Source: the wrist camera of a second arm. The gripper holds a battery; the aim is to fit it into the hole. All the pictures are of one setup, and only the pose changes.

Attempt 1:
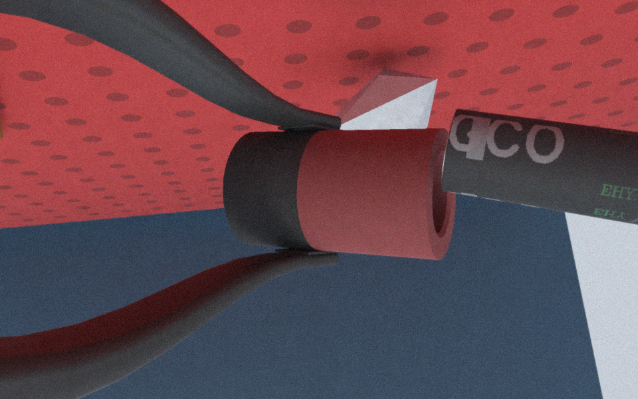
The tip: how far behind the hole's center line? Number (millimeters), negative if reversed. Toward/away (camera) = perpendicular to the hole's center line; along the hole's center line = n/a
-8.2
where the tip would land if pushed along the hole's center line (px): (435, 150)

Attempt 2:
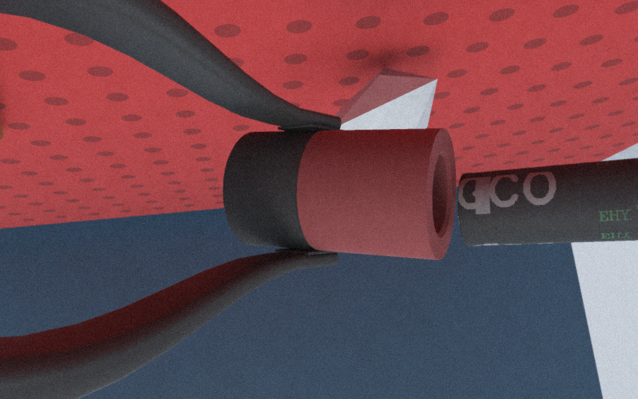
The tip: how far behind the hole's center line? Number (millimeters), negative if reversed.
11.4
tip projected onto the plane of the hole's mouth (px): (452, 209)
